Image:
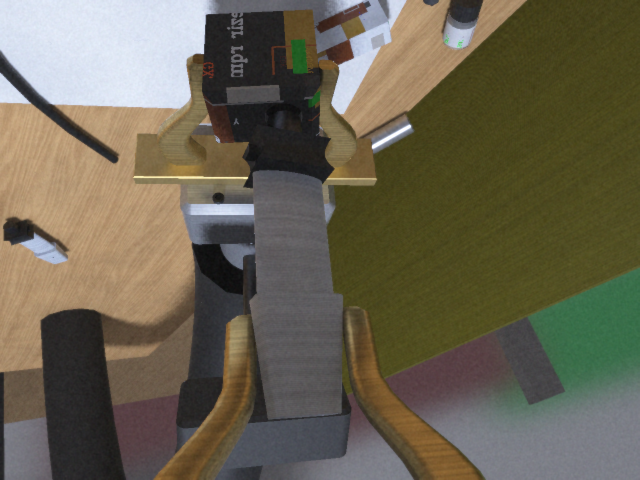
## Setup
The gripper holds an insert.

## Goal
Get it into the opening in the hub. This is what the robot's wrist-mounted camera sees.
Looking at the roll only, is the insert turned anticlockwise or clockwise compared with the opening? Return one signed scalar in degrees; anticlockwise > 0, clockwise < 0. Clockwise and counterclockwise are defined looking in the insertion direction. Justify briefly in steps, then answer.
Across its tip, its midline runs from (268, 118) to (299, 124)
Matched to the opening, that would run from (267, 122) to (300, 120)
So it's rolled about 22° clockwise
Answer: -22
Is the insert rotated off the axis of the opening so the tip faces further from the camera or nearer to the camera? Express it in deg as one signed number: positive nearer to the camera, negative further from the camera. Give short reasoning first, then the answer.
If it were straight, the insert would be seen about 49° from end-on
It's seen about 52° from end-on
Its tail end leans 52 - 49 = 3° further from the camera, so its tip points nearer to the camera
Answer: 3
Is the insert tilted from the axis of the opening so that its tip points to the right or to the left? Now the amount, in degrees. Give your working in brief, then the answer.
Tip at (284, 121)
50 mm back along its center line: (296, 289)
If it were straight, that would be at (292, 287)
The difference has a component of 3.0 px to the right
At about 4.22 px/mm, that's 3.0 / 4.22 = 0.7 mm
Its tail end leans asin(0.7 / 50) = 1° that way, so its tip points to the left
Answer: Left, 1 degree
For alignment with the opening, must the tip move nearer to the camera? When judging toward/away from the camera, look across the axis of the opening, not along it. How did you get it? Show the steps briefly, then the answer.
Tip at (284, 121), opening at (283, 117)
Gap along the axis ≈ 3.0 mm
Pushed straight in, it lands at (283, 113)
Its miss has a component of 4.1 px nearer to the camera
Scale that way ≈ 2.38 px/mm
Offset = 4.1 / 2.38 = 1.7 mm
Answer: No
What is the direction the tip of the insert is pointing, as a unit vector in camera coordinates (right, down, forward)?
[-0.08, -0.91, 0.41]
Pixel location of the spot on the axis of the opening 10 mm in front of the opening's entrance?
(285, 144)
